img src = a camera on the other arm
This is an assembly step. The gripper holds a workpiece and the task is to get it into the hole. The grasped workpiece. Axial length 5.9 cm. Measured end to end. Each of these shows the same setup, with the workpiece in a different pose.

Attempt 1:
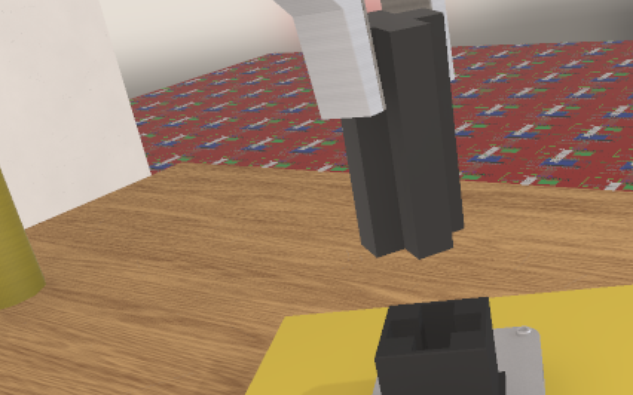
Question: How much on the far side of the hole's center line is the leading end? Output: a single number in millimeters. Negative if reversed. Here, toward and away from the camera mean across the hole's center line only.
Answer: 0.8
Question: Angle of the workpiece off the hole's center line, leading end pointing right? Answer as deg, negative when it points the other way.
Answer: -1.8
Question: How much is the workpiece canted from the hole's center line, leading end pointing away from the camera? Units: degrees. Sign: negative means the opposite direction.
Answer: 3.6
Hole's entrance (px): [434, 325]
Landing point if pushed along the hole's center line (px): [427, 324]

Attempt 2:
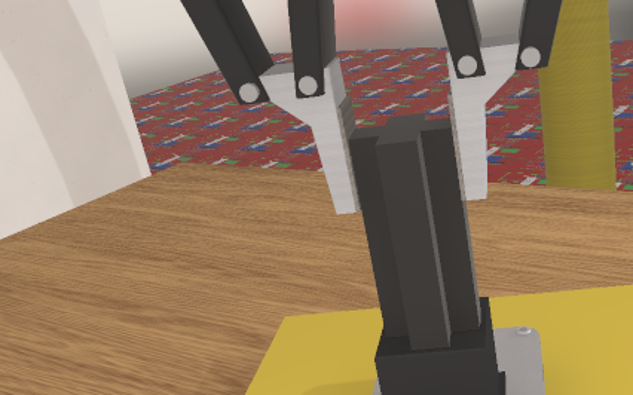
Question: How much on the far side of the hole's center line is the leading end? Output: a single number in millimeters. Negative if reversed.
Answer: 0.0
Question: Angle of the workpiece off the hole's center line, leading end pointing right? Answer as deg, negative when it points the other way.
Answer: 0.0
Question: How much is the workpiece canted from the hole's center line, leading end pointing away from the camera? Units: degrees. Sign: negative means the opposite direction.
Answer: 0.0
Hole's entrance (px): [434, 325]
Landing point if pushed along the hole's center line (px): [434, 325]

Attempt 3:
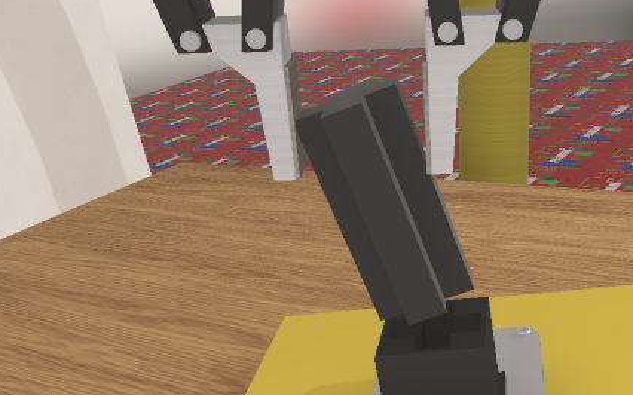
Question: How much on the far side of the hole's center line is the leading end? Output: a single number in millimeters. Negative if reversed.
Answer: -5.5
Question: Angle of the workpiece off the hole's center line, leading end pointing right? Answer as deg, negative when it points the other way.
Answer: 11.8
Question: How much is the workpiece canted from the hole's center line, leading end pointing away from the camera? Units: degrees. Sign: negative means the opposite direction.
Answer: -1.3
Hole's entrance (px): [434, 325]
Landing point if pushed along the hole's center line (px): [433, 334]

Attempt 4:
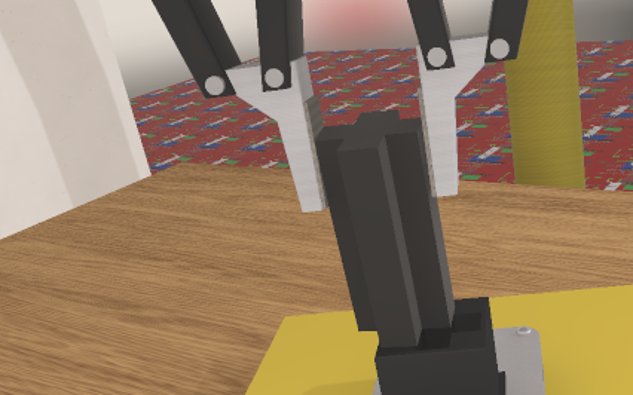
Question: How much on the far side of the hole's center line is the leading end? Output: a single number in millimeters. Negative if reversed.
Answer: 2.3
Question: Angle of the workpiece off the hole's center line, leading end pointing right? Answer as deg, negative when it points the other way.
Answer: 1.0
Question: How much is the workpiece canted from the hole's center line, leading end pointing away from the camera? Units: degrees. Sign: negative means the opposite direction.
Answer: 5.0
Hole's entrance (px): [434, 325]
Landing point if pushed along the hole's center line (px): [408, 325]

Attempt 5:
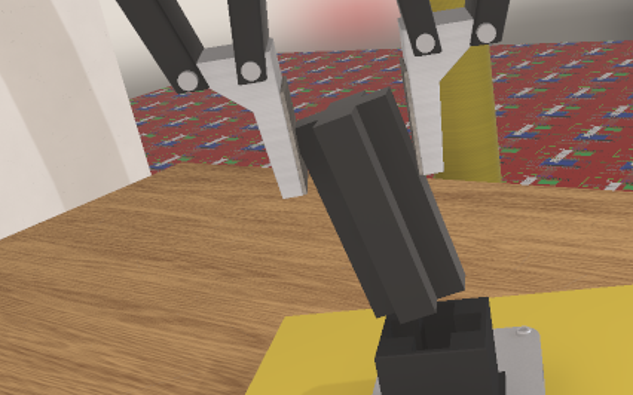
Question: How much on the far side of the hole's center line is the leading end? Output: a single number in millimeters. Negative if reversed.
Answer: 3.5
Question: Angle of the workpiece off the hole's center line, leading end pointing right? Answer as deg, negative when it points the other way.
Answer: 12.6
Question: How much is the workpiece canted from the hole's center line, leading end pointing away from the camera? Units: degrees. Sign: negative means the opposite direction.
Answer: -2.1
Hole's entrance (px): [434, 325]
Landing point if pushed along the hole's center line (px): [425, 321]

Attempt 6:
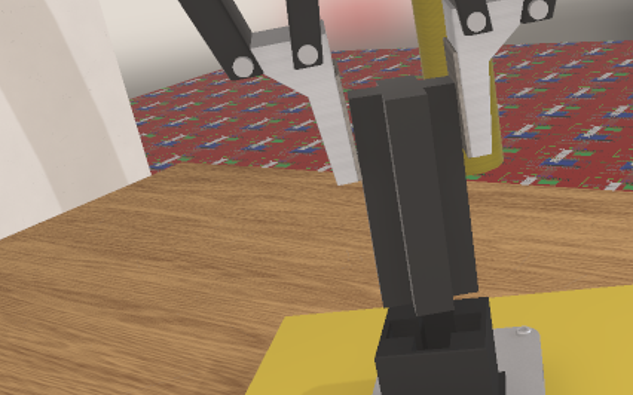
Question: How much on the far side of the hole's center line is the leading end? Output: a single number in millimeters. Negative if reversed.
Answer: 0.0
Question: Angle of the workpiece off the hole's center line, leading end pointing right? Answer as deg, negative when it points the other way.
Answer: -1.2
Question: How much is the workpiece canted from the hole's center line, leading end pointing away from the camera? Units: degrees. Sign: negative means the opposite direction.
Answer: -0.2
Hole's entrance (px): [434, 325]
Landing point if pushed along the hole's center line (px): [434, 325]

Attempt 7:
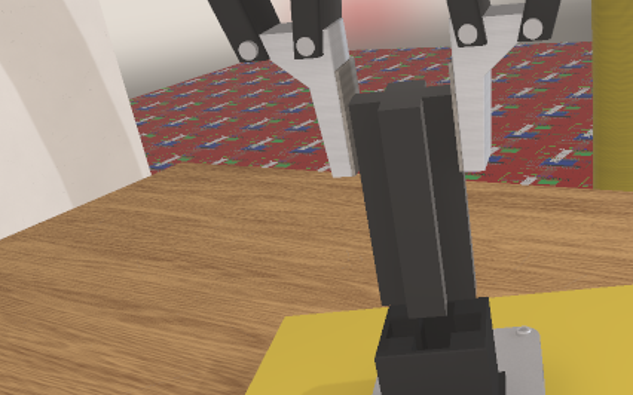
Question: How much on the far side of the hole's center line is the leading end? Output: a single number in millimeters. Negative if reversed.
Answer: 3.4
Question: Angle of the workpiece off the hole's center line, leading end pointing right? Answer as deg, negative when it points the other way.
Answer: -1.4
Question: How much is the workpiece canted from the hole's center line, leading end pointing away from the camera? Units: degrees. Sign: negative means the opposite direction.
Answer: 2.4
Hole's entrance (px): [434, 325]
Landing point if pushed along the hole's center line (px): [433, 319]

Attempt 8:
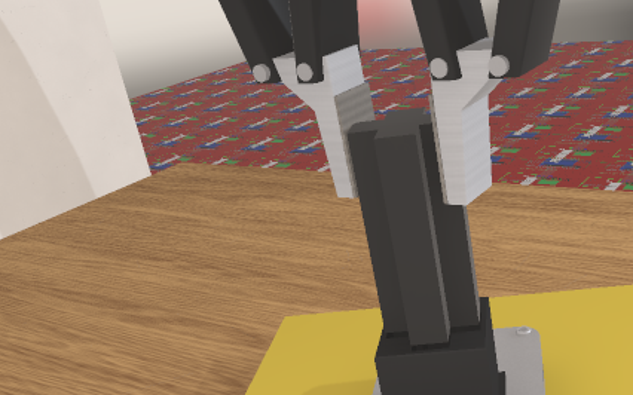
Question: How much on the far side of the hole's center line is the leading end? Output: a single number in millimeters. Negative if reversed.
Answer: -0.1
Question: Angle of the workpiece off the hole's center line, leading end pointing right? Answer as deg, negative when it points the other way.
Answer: 0.0
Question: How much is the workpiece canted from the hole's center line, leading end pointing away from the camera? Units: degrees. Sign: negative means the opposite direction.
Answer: 0.0
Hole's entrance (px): [434, 325]
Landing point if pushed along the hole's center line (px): [434, 325]
